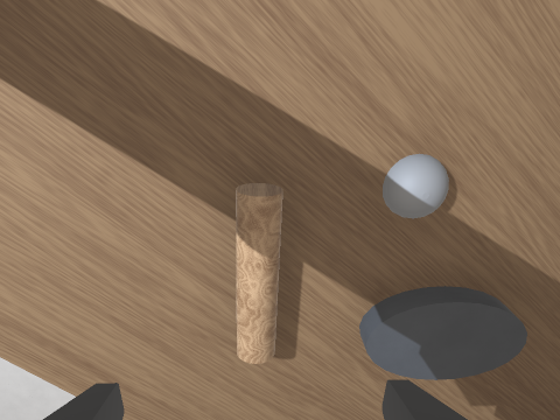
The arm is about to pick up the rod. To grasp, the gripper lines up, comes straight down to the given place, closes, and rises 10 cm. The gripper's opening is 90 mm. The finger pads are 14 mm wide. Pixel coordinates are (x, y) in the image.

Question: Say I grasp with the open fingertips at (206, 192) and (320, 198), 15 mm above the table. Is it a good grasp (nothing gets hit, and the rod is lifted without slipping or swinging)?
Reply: Yes
